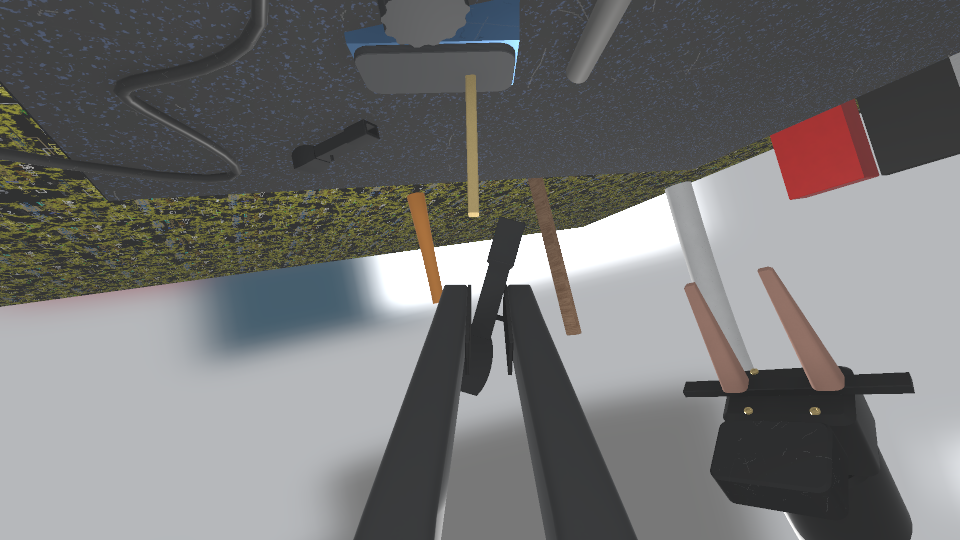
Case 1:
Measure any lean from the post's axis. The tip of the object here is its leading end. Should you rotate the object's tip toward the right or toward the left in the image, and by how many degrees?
Toward the left, 17°
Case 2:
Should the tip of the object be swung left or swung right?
It should be swung left.
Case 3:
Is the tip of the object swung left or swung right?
It's swung right.
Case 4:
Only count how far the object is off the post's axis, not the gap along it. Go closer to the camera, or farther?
Farther.
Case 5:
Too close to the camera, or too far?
Too close.
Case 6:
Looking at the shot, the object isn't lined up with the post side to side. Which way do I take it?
Left
